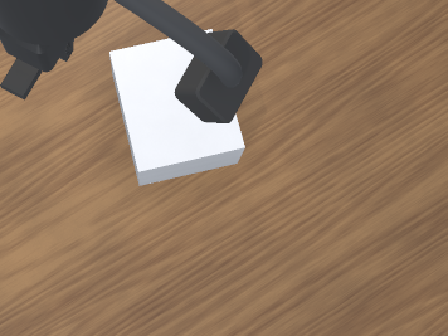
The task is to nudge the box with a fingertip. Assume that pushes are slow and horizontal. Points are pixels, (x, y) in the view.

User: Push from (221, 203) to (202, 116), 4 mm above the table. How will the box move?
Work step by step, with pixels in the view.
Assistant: In the view, it goes mostly up.
The center of mass is at (175, 108). Projected to the push's height, it's at (174, 116).
The push's line passes right of the center of mass.
Pushing up, right of the center of mass, turns it counterclockwise.
Answer: It slides, and turns counterclockwise by about 35° (seen from above).
